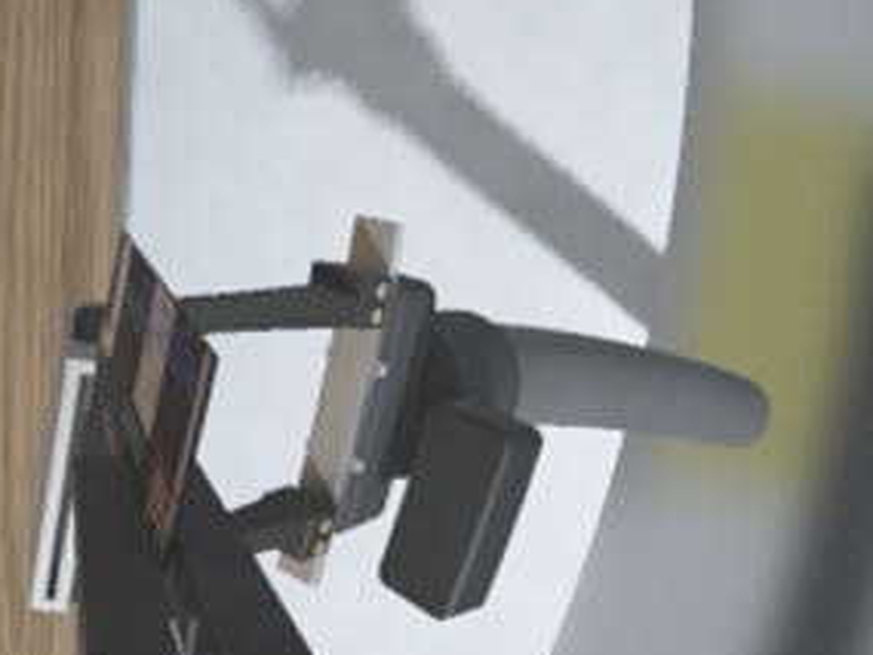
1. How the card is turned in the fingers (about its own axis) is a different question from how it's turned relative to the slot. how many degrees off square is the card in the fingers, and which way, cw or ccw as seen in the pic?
8° cw
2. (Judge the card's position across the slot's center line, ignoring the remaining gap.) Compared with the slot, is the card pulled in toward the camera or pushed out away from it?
Pulled in
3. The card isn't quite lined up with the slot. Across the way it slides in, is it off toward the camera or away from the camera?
toward
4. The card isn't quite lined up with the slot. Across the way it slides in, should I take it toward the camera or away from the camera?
away
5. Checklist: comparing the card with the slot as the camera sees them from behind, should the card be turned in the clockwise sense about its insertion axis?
No
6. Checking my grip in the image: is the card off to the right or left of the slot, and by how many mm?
Right, 11.3 mm
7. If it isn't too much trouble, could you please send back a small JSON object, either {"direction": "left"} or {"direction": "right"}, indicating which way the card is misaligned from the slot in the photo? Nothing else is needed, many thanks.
{"direction": "right"}
